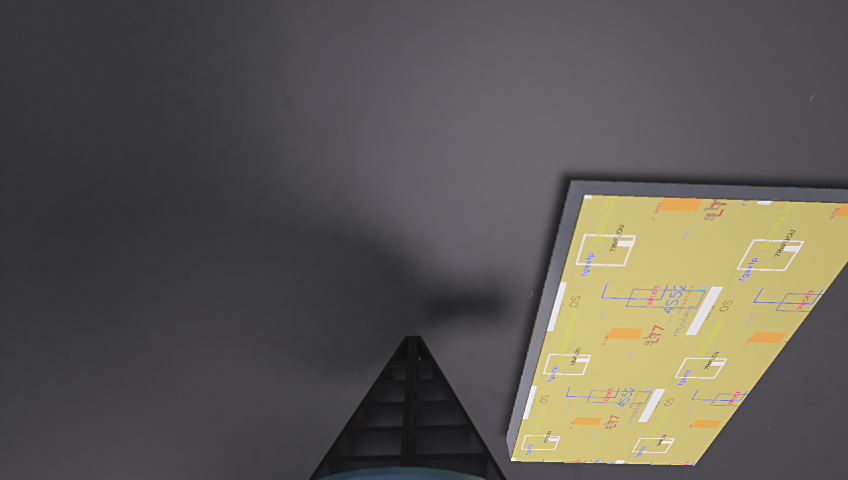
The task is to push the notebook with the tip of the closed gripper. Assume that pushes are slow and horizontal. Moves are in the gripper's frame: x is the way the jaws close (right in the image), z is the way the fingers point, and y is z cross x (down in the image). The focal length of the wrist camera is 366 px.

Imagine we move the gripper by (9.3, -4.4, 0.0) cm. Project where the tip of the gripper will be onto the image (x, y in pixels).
(702, 234)

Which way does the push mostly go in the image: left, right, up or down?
right

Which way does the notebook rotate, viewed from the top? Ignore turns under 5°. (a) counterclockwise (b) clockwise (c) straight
b

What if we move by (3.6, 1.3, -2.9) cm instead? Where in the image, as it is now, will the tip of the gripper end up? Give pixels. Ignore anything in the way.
(525, 437)

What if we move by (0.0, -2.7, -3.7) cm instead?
(402, 378)

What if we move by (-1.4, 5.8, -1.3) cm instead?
(389, 465)

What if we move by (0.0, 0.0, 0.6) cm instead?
(415, 333)
